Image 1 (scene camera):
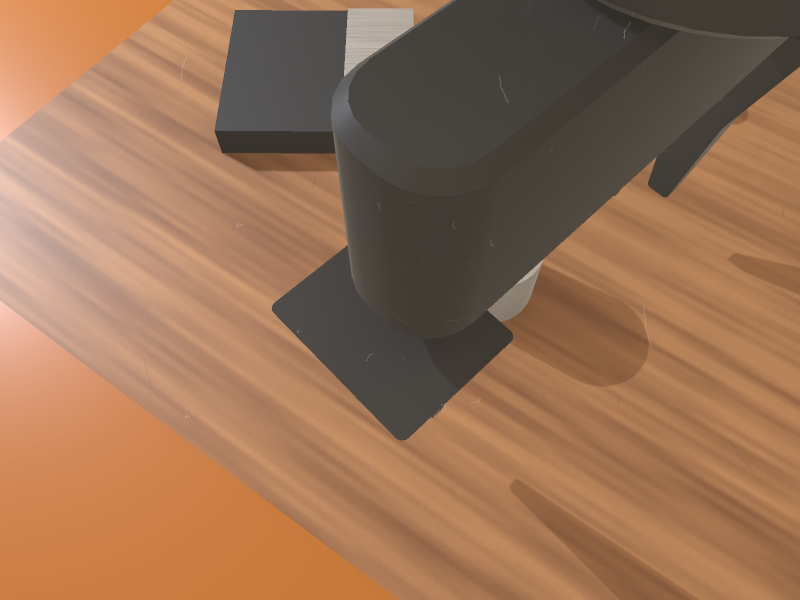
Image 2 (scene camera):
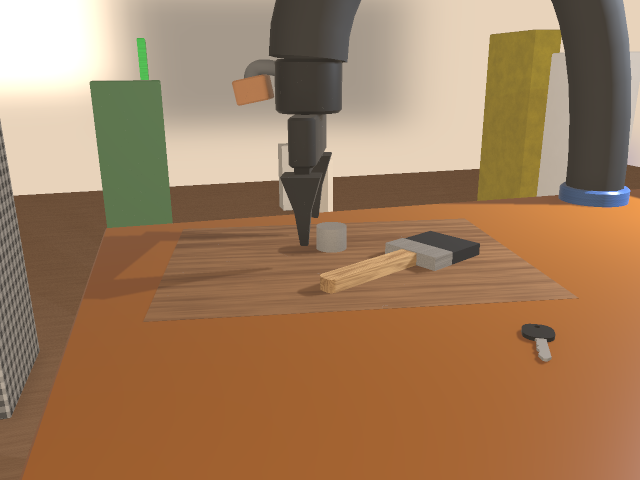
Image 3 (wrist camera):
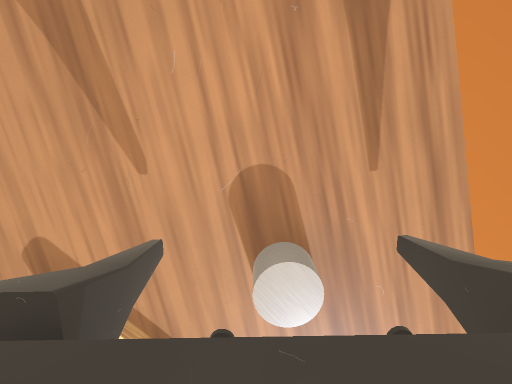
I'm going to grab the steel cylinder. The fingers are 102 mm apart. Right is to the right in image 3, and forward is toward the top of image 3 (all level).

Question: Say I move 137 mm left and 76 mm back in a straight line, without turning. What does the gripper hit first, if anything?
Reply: The steel cylinder
